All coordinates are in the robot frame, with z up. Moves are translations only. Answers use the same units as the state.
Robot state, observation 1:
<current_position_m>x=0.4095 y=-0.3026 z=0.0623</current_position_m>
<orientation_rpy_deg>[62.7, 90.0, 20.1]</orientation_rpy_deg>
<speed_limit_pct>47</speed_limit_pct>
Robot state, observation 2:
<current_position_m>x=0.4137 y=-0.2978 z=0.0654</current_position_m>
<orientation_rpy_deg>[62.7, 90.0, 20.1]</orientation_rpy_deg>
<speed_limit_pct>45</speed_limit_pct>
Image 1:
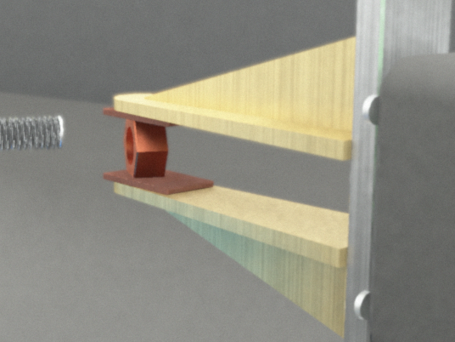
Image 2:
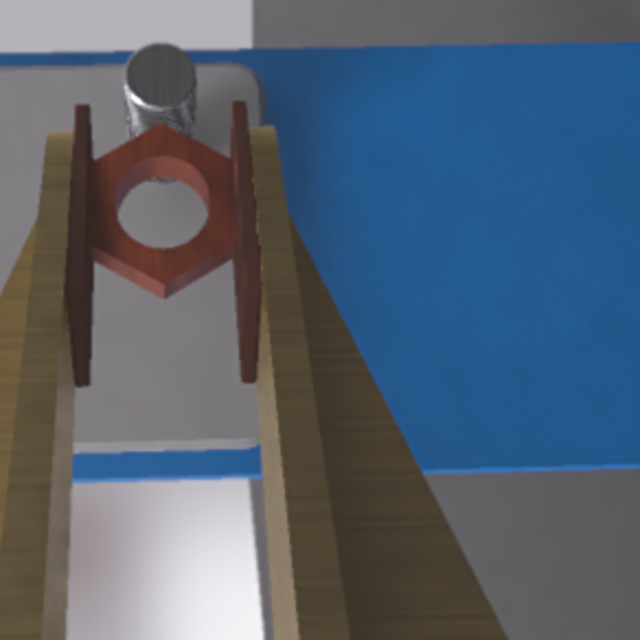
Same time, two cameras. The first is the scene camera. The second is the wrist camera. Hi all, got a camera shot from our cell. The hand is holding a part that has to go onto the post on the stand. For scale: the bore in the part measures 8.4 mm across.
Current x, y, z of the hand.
x=0.4137 y=-0.2978 z=0.0654
